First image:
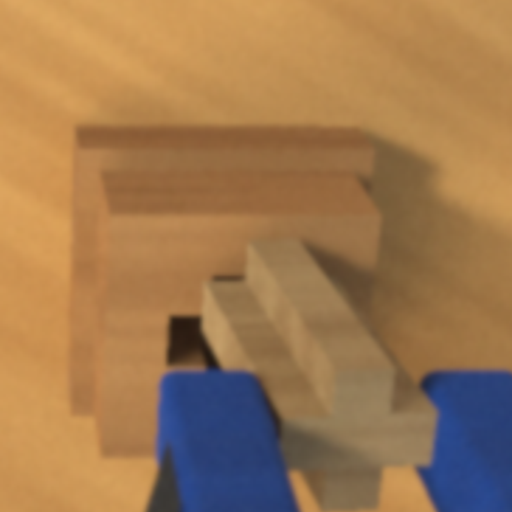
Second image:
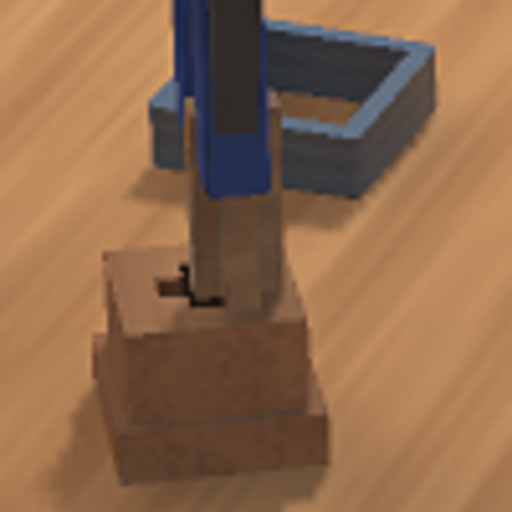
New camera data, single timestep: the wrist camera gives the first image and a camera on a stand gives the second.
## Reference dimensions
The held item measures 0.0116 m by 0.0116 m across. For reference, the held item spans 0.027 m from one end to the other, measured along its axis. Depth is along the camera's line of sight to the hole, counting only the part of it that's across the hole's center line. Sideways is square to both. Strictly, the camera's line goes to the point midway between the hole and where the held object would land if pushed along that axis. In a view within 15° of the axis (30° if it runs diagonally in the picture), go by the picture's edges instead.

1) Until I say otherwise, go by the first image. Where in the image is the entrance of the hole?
(236, 341)
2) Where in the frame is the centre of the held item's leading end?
(268, 302)
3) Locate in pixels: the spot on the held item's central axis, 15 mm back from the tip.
(313, 372)
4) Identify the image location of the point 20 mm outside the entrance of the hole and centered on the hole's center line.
(271, 441)
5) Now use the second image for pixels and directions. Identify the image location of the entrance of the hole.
(204, 284)
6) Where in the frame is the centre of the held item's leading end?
(237, 286)
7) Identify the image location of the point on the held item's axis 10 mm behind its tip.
(235, 220)
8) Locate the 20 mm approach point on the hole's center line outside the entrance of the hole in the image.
(198, 145)
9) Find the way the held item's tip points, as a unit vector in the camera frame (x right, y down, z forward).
[-0.04, 0.81, 0.58]
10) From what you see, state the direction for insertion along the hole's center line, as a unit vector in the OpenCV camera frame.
[-0.02, 0.86, 0.52]
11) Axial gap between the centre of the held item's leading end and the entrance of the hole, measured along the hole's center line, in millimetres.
0.6 mm
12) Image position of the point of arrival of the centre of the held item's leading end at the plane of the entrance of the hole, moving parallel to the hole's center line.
(237, 290)
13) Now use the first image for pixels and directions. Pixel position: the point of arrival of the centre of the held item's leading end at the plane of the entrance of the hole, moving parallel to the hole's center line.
(267, 300)
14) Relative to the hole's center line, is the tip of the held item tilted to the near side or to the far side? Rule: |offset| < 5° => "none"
none
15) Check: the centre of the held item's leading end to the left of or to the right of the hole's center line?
Right
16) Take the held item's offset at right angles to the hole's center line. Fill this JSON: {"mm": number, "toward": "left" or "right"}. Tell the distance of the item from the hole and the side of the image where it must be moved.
{"mm": 3.8, "toward": "left"}
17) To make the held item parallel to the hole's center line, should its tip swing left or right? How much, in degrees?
Right, 4°
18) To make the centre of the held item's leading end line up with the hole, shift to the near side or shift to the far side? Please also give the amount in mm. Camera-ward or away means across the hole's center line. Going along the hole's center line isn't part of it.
Far side, 2.6 mm
